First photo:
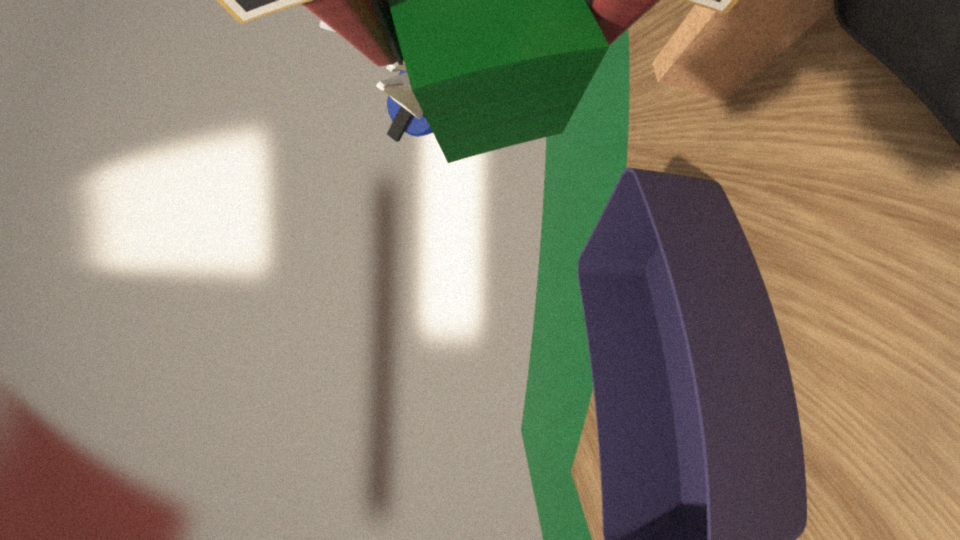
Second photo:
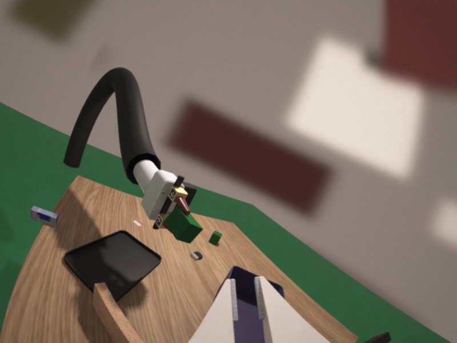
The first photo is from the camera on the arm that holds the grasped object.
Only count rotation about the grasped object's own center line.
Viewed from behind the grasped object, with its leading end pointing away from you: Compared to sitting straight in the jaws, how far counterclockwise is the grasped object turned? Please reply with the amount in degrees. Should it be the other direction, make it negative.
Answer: 15
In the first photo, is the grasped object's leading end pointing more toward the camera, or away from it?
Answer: Away
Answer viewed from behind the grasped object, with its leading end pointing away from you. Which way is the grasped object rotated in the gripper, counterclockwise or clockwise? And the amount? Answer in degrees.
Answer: 15° counterclockwise
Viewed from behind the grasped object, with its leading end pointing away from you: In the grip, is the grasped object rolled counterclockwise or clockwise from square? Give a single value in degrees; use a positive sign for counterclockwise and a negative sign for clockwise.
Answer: 15
